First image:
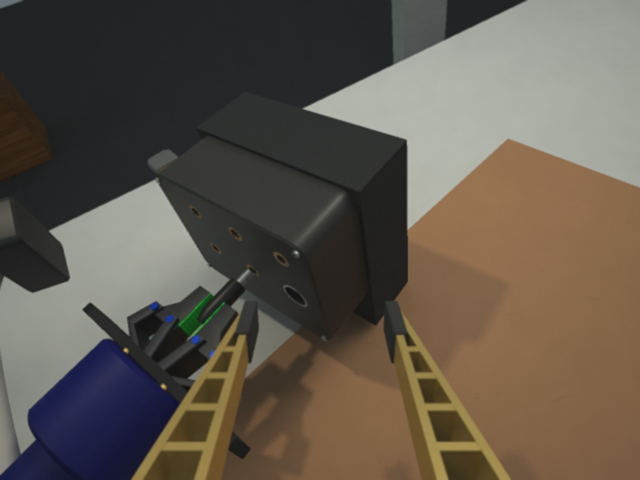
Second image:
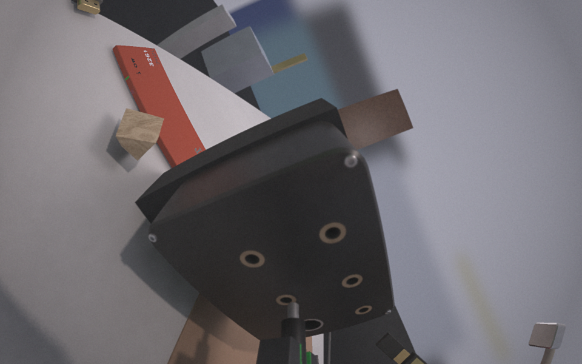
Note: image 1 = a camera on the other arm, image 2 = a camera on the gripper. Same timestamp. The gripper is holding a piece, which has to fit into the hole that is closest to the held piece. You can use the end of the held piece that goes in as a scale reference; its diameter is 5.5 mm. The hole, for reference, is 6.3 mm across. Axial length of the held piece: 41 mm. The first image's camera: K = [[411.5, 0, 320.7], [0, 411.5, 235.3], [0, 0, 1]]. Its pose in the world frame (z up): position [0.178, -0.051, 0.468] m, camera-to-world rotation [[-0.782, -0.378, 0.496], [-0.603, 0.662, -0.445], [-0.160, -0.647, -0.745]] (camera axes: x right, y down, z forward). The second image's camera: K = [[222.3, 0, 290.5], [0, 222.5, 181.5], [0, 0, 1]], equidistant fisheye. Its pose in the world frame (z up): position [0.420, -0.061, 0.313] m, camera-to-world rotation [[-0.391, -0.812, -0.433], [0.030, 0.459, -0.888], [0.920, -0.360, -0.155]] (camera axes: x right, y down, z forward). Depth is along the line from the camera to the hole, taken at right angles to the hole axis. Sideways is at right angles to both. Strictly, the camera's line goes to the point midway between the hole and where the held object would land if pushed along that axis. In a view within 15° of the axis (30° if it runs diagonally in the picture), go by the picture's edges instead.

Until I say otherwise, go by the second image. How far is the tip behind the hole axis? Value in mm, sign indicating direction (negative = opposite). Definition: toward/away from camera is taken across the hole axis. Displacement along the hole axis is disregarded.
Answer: 0
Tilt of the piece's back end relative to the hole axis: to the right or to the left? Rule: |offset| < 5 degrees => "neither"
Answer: neither
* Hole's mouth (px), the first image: (252, 270)
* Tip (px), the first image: (250, 271)
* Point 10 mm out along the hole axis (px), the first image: (241, 282)
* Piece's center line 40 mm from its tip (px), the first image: (202, 322)
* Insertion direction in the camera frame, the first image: [0.60, -0.66, 0.45]
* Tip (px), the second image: (292, 304)
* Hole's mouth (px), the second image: (286, 300)
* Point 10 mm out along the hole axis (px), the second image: (286, 316)
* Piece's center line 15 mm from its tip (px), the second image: (293, 329)
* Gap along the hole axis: 2 mm
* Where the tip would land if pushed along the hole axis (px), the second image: (292, 300)
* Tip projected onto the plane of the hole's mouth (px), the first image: (253, 268)
